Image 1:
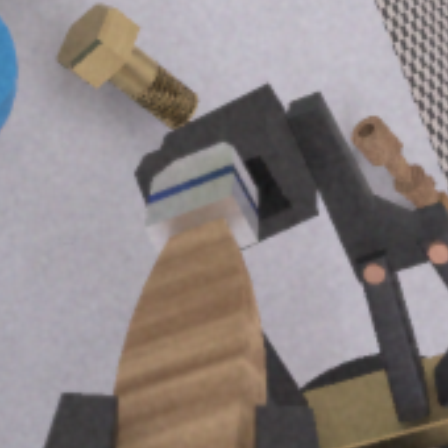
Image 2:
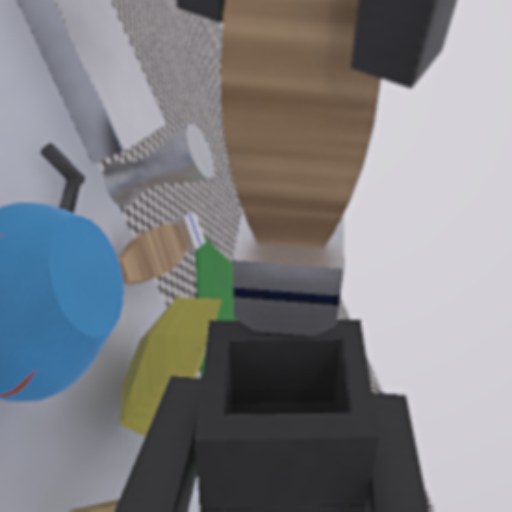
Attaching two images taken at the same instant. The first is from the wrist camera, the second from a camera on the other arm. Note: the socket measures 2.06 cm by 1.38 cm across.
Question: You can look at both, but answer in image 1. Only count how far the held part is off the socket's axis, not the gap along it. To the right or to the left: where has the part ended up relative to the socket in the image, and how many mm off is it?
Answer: To the left, 7 mm
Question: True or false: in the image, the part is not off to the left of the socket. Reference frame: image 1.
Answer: False
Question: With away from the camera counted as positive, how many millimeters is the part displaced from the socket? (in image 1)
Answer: -9 mm
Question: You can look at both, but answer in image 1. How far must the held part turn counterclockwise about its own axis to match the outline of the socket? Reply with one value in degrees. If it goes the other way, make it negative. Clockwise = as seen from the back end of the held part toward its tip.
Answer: 5
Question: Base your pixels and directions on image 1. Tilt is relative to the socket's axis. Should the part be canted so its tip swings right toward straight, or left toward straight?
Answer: Right
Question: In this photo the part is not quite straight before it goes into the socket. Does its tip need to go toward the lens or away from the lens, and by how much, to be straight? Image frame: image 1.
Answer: Away from the lens, 4°
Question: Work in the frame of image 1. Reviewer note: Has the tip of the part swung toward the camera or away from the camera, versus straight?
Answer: The tip has swung 4° toward the camera.
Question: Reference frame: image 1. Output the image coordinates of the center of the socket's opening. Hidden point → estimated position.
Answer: (232, 202)
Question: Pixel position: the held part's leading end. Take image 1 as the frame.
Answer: (206, 164)
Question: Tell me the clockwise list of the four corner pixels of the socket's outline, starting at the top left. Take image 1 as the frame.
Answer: (175, 196), (258, 156), (291, 207), (208, 246)
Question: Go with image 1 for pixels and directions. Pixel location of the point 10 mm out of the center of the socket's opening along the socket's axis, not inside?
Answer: (229, 230)
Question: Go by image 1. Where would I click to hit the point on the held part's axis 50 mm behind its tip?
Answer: (191, 359)
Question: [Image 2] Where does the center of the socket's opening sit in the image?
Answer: (286, 373)
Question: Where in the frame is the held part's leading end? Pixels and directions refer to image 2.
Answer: (286, 316)
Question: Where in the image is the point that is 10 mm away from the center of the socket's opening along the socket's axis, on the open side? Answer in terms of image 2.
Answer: (288, 334)
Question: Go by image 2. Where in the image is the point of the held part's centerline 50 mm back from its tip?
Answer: (299, 102)
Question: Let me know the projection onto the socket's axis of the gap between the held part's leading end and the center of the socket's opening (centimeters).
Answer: 0.1 cm
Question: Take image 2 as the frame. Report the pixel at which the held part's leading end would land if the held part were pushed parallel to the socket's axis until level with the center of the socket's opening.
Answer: (286, 320)
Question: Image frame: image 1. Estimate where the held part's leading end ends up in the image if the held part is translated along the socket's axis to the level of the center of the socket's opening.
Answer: (207, 161)
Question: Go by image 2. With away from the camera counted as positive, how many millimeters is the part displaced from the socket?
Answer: 11 mm
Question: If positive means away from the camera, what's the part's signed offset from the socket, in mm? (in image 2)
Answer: +11 mm
